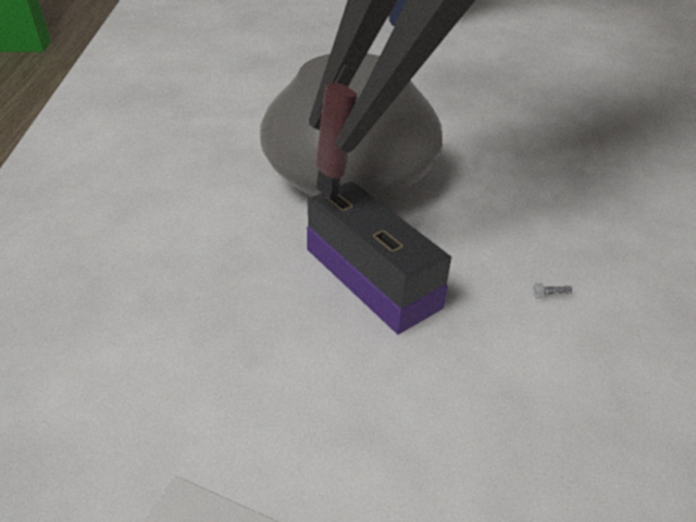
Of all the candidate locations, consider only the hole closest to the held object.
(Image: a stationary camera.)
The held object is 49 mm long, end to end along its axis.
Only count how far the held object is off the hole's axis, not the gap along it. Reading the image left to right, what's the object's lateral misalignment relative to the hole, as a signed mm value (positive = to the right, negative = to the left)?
-6 mm
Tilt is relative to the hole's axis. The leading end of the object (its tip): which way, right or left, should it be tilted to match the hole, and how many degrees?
Right, 7°
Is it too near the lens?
Yes
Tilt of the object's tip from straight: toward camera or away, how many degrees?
Toward, 6°
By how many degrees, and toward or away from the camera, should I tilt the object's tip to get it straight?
6 degrees, away from the camera.
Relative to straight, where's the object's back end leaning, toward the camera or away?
It's leaning away from the camera.
